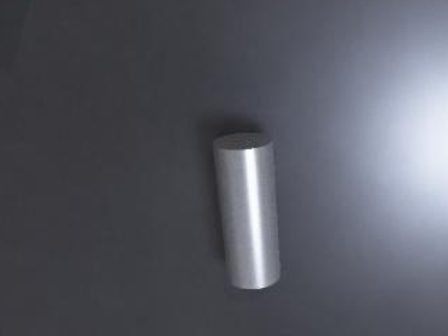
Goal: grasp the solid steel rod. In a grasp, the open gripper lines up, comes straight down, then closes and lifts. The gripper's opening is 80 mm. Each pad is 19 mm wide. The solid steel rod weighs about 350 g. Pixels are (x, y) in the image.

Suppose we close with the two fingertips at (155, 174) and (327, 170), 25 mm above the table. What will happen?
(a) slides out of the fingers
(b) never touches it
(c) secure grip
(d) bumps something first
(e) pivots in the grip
a
